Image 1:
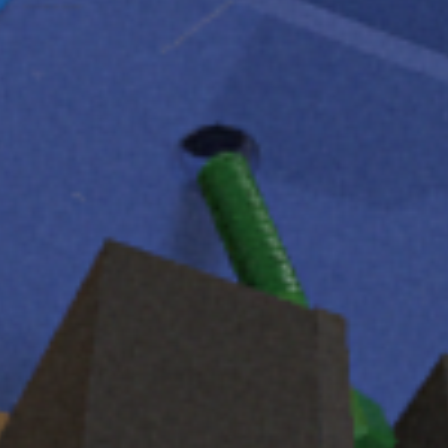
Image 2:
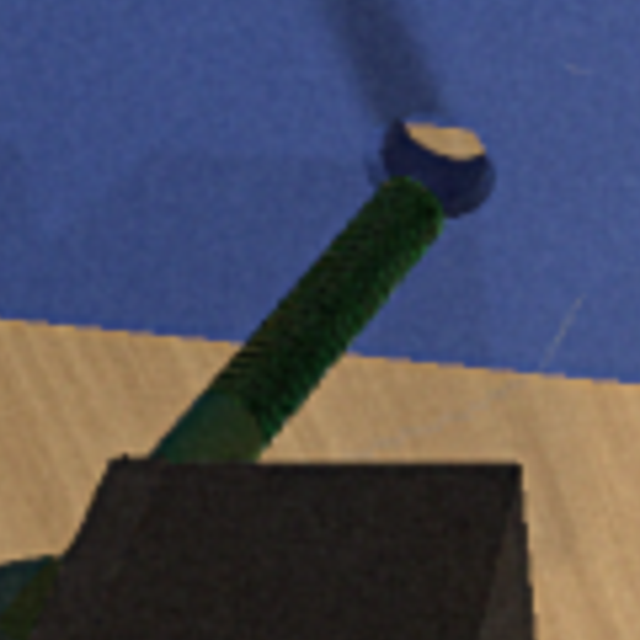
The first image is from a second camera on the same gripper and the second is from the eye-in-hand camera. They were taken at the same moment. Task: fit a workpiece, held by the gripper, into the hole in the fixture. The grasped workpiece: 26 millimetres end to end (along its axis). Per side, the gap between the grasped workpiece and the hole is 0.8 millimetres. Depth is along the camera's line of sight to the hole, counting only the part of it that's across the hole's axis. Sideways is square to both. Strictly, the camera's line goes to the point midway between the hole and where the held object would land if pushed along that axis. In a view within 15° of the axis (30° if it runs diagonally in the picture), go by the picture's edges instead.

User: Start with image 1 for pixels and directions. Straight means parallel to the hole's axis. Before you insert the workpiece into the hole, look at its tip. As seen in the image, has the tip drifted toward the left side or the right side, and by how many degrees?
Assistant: The left side, 13 degrees
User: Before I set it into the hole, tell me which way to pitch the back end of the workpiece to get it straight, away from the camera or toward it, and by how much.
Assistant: Toward the camera by 8°
